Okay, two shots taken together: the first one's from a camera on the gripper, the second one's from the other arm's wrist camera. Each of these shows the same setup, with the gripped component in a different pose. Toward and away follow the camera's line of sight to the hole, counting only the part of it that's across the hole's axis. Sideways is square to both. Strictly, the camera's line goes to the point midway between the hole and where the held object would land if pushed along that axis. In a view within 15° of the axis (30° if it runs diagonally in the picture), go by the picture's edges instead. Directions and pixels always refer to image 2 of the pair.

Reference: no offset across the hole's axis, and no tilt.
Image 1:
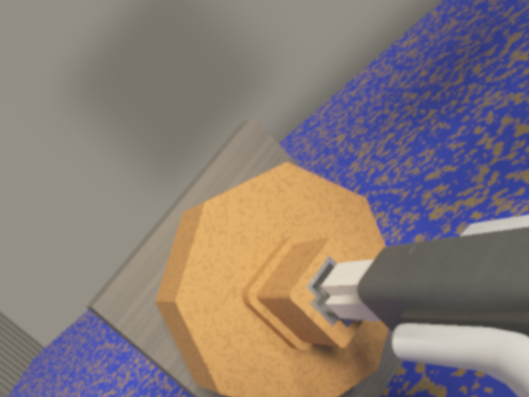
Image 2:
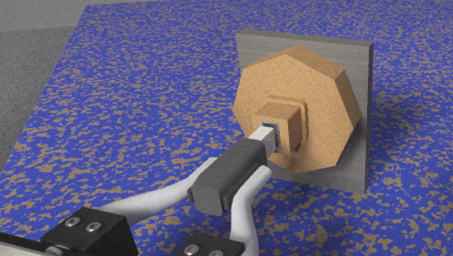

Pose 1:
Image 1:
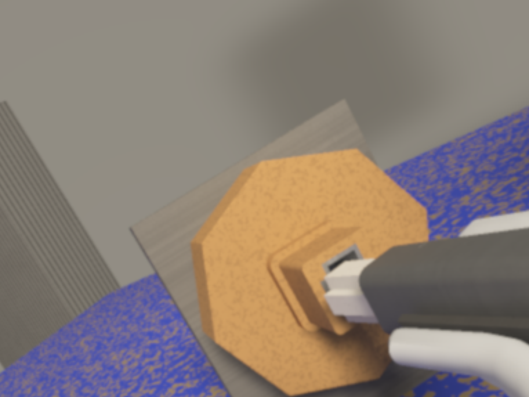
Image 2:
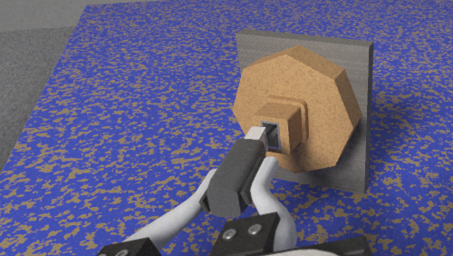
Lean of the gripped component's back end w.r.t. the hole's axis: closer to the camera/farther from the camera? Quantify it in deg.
closer, 8 degrees
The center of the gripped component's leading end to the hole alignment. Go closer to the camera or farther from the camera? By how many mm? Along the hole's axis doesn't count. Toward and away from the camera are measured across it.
closer, 2.7 mm
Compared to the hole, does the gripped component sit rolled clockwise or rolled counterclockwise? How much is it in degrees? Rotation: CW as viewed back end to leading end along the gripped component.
counterclockwise, 1 degree
